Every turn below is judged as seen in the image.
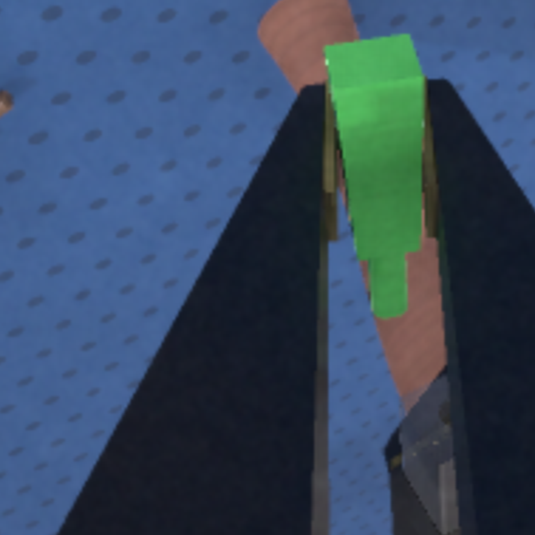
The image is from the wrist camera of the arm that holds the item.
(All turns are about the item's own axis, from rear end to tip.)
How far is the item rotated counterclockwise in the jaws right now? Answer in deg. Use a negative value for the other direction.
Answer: +8
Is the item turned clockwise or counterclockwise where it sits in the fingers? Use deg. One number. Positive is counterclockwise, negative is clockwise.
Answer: +8
